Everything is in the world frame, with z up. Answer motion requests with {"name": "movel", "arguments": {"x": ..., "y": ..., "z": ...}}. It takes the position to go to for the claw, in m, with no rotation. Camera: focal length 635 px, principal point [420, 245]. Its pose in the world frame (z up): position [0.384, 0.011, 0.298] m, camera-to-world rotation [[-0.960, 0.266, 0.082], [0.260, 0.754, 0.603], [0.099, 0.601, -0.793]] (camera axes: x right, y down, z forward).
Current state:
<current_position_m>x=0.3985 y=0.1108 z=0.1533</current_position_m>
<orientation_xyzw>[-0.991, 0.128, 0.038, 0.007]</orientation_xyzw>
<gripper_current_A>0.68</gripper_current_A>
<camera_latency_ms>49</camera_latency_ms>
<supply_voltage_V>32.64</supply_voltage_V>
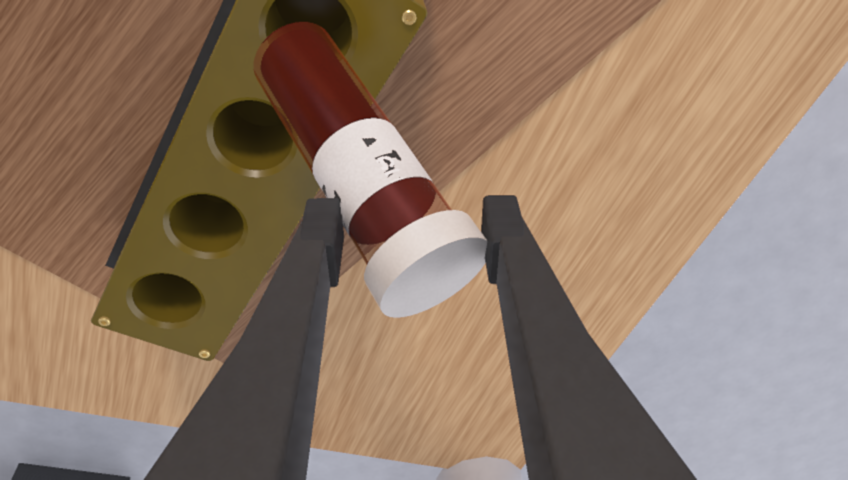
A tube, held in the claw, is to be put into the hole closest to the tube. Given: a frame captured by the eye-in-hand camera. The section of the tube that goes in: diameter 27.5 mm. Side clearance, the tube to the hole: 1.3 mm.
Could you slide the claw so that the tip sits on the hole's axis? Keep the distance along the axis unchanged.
{"name": "movel", "arguments": {"x": 0.3940, "y": 0.1110, "z": 0.1533}}
